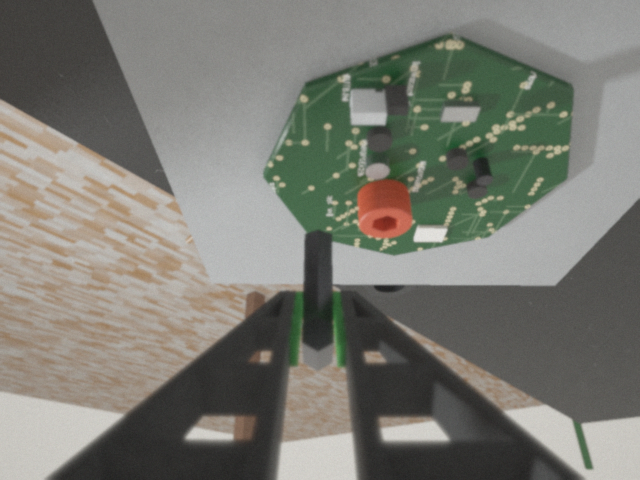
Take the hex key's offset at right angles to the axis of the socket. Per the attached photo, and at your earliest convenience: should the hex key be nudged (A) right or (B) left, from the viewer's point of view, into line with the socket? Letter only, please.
A
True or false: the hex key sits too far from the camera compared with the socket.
False
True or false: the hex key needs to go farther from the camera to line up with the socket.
True
